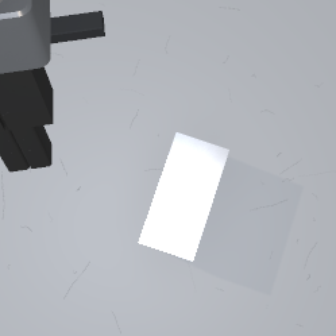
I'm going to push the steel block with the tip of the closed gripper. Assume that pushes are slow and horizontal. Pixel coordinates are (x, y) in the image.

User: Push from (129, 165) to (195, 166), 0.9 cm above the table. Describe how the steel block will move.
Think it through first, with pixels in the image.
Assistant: In the image, it goes mostly right.
The center of mass is at (184, 196).
The push's line passes above the center of mass.
Pushing right, above the center of mass, turns it clockwise.
Answer: It slides, and turns clockwise by about 35° (seen from above).
